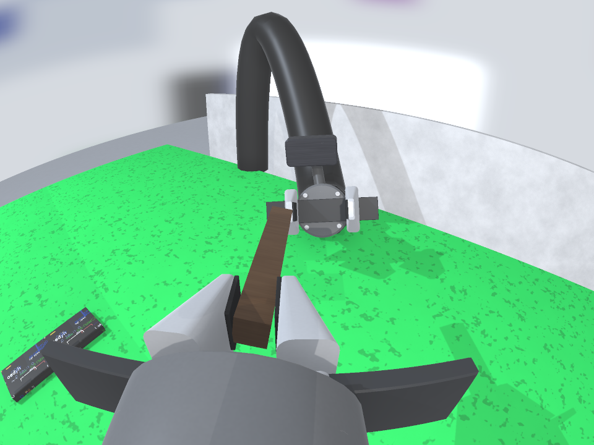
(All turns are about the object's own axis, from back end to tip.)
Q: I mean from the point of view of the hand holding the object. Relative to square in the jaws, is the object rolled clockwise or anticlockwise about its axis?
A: Clockwise

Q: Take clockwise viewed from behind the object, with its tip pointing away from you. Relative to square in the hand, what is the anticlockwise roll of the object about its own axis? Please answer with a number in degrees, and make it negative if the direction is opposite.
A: -10
